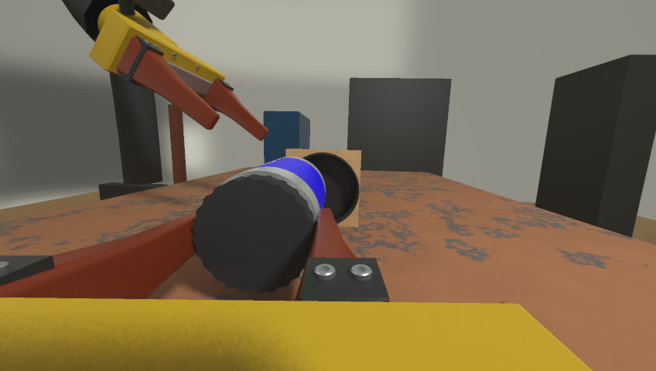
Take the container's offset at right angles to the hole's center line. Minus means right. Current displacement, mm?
27 mm
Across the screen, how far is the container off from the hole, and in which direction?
27 mm to the left
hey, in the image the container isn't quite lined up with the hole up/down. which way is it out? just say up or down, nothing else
up
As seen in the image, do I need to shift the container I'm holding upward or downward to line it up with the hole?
downward
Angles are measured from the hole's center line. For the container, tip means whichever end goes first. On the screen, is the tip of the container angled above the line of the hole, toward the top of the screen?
Yes
